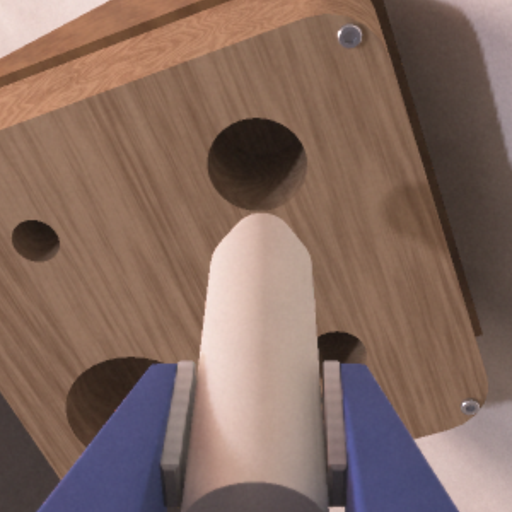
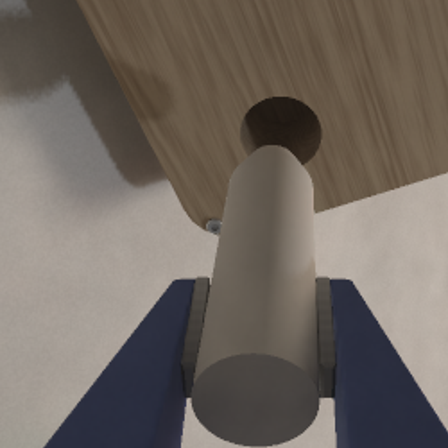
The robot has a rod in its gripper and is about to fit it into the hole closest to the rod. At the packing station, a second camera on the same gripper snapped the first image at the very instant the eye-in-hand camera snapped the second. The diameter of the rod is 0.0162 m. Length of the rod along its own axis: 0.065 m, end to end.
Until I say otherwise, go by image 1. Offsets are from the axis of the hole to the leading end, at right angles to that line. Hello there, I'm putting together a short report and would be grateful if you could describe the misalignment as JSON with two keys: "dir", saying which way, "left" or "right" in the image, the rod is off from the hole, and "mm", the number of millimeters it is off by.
{"dir": "right", "mm": 1.7}

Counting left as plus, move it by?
1.7 mm

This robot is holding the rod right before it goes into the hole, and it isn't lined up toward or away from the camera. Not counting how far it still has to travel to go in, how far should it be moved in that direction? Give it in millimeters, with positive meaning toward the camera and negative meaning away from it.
+3.3 mm
